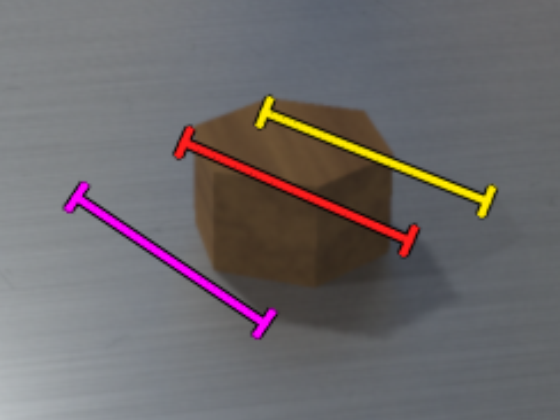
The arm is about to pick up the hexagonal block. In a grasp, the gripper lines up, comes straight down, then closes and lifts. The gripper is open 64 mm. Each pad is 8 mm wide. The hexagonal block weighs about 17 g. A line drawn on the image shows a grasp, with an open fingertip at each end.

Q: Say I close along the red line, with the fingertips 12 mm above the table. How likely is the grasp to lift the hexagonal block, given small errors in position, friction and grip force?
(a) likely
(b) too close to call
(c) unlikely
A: a
